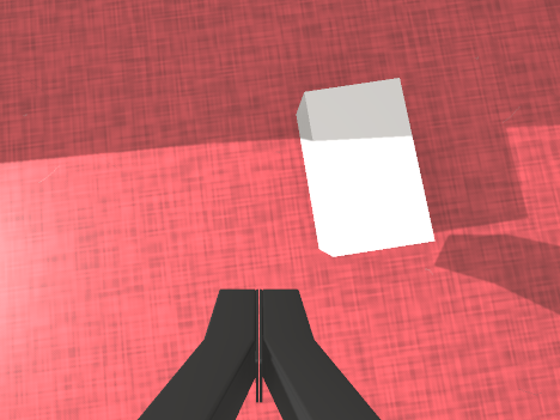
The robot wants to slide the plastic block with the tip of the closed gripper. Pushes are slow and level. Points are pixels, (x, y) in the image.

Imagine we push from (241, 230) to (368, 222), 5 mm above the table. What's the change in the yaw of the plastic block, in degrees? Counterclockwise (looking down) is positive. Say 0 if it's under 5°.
48
